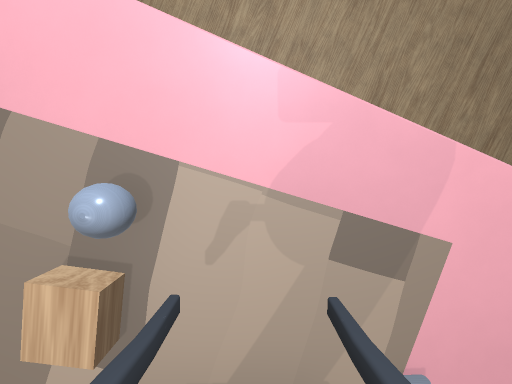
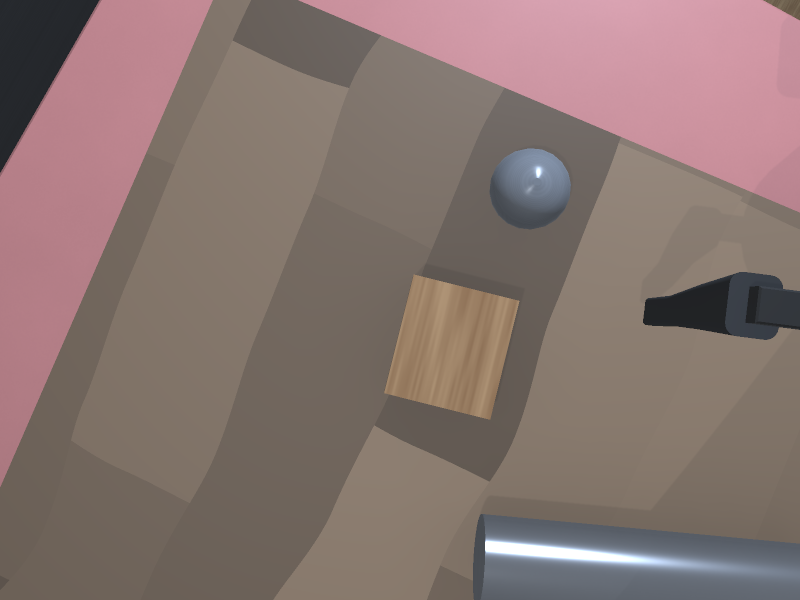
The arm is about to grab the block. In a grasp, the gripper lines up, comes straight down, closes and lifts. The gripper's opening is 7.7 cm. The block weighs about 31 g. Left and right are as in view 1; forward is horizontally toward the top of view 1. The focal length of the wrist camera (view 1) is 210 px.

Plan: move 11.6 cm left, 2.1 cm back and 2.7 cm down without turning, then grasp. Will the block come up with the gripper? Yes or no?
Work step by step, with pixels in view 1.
Open fingertips: [18, 310] and [136, 312]
Their height above the table: 1.1 cm
Way in: clear.
The fingers overlap it by 1.3 cm from their tips.
Width at the pads: 4.4 cm
Once gripped, the pads press on it about 5° from head-on.
Weight: about 31 g
Center of mass: [76, 313], 0.0 cm horizontally from the middle of where it's gripped
The pads can hold that.
Answer: Yes
